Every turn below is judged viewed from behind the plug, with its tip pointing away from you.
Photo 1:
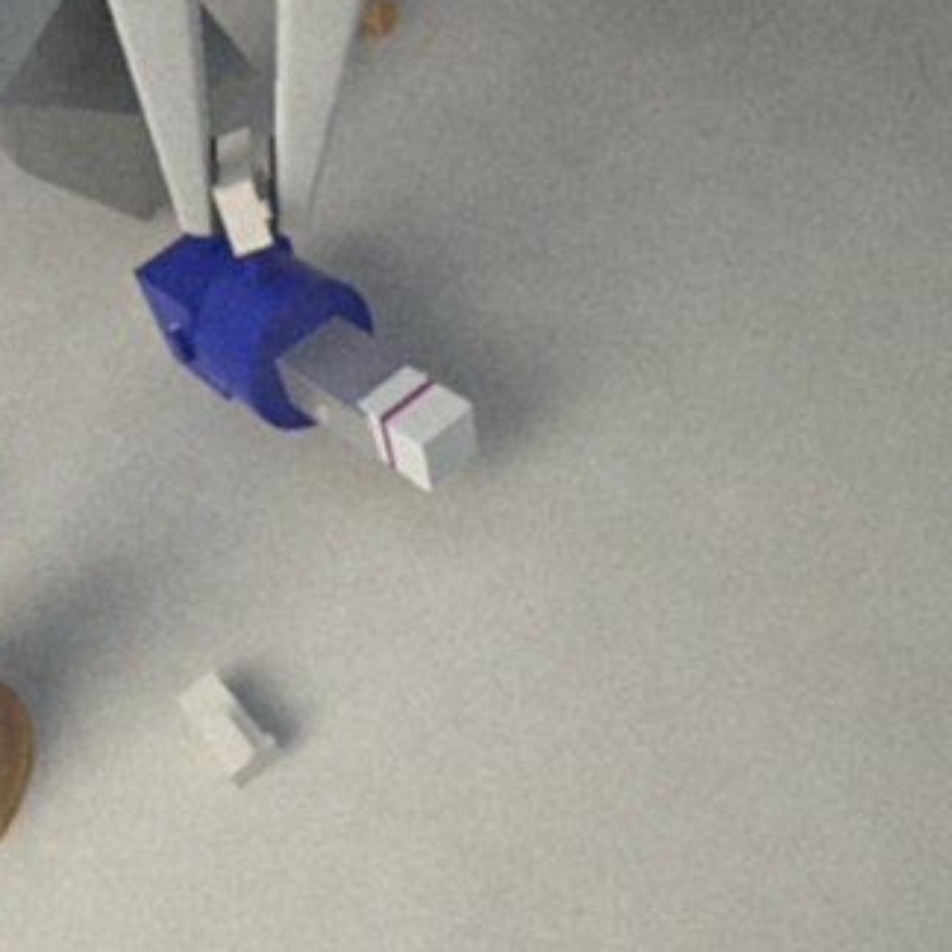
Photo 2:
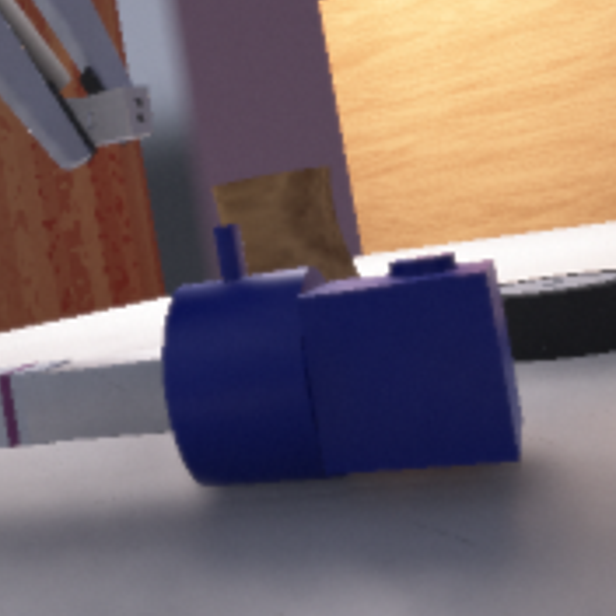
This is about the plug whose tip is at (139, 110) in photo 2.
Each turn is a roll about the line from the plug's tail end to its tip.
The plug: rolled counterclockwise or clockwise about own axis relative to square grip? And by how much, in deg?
18° counterclockwise
